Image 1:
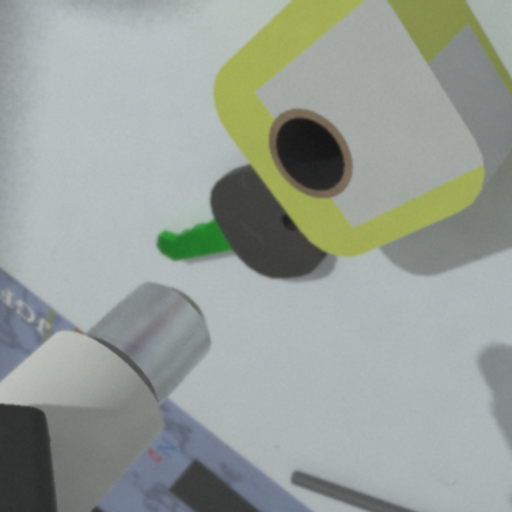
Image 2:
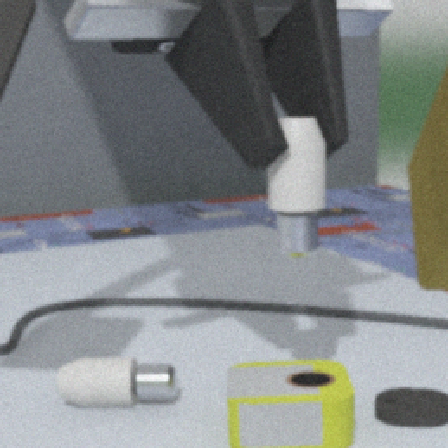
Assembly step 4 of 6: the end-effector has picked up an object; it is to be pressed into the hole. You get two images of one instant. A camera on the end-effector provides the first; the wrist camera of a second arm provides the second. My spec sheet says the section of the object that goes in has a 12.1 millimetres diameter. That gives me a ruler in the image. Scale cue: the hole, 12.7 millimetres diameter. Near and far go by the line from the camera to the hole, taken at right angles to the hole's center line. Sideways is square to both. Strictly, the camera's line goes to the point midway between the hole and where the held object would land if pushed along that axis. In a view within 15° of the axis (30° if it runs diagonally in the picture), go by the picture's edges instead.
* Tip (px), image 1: [180, 312]
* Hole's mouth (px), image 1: [309, 155]
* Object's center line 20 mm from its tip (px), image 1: [70, 422]
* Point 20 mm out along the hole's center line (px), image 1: [238, 223]
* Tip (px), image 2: [298, 254]
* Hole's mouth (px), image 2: [310, 379]
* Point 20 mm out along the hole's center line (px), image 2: [309, 317]
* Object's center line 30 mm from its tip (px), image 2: [296, 151]
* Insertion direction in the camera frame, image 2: [0.03, 0.94, 0.33]
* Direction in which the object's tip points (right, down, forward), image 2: [0.03, 0.94, 0.33]
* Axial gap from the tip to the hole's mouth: 39.0 mm
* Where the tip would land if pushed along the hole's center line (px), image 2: [300, 376]
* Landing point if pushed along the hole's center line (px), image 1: [331, 161]
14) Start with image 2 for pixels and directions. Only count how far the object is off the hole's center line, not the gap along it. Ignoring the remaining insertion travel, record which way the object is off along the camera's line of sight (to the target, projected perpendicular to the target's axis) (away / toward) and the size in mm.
Away, 2.3 mm
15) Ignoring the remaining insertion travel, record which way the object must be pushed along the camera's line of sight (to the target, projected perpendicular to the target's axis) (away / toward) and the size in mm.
Toward, 2.3 mm
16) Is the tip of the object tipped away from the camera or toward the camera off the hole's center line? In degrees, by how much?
0°
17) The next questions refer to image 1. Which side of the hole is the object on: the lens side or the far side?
the lens side
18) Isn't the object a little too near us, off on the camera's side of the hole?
Yes
